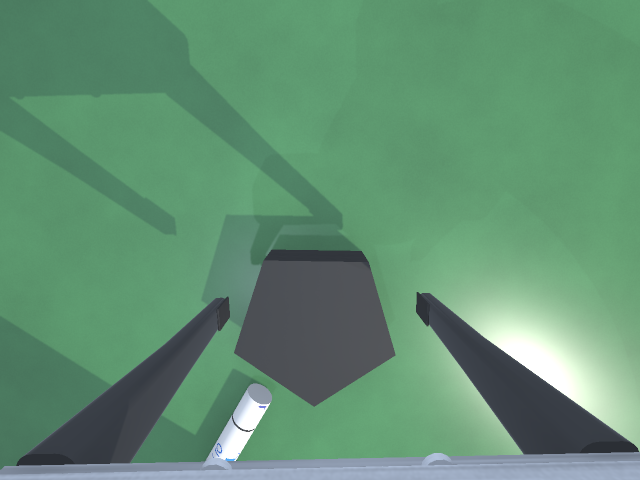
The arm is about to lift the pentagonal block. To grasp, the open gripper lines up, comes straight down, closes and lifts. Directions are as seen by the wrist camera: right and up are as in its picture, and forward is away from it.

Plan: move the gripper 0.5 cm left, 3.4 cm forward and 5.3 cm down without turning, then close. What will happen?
A finger catches its edge, and pushes it aside.

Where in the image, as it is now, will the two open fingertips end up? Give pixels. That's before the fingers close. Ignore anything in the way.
(238, 387) and (388, 384)

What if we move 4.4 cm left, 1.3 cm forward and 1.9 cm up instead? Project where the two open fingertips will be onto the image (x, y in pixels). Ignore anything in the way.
(148, 262) and (319, 258)

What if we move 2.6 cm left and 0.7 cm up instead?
(171, 292) and (358, 287)
